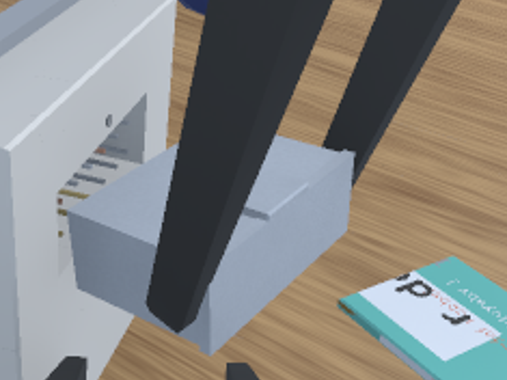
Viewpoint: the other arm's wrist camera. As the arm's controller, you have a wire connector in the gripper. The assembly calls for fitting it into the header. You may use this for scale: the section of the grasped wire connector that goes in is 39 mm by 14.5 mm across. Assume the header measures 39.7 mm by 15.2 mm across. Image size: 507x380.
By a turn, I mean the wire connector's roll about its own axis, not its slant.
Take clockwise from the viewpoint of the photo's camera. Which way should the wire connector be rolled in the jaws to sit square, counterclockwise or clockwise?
clockwise
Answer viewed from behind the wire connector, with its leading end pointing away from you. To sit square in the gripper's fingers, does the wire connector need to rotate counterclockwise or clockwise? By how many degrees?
clockwise, 3.2°
